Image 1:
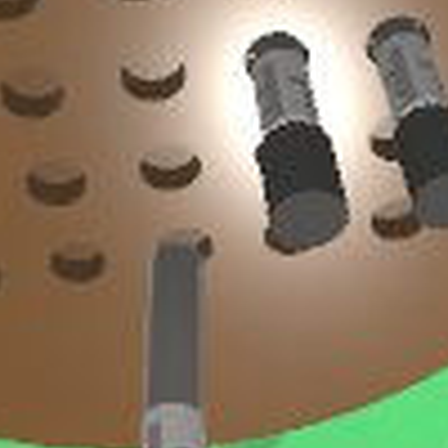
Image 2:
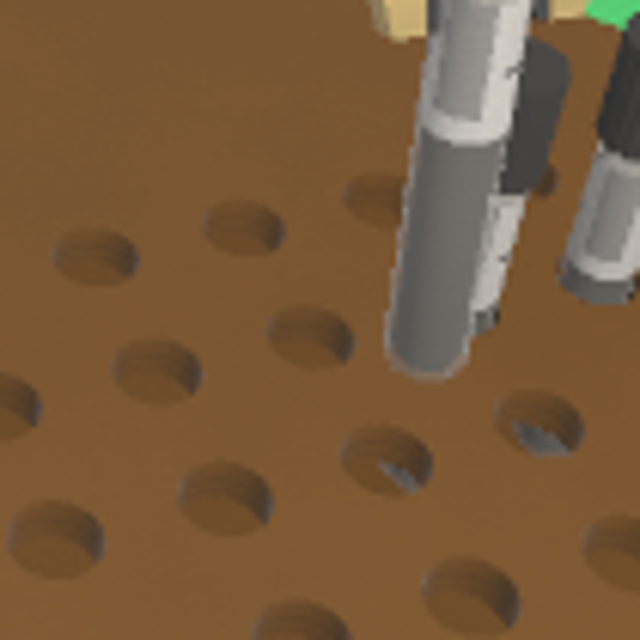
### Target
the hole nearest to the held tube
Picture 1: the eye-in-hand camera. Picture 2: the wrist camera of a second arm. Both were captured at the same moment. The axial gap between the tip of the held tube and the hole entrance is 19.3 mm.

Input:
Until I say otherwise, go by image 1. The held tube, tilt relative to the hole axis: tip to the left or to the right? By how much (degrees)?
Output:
right, 4.0°
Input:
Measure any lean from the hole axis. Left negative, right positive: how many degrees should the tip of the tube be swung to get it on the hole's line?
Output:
-4.0°
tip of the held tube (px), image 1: [176, 256]
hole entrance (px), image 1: [170, 167]
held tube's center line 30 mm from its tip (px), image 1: [173, 403]
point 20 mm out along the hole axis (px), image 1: [176, 249]
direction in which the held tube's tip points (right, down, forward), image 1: [0.00, -0.70, 0.72]
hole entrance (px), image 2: [386, 459]
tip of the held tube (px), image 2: [424, 353]
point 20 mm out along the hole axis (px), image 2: [418, 334]
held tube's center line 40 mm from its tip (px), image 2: [473, 60]
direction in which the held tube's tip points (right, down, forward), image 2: [-0.02, 0.78, 0.63]
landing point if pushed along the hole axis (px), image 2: [393, 474]
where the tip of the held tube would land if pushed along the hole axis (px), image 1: [170, 177]
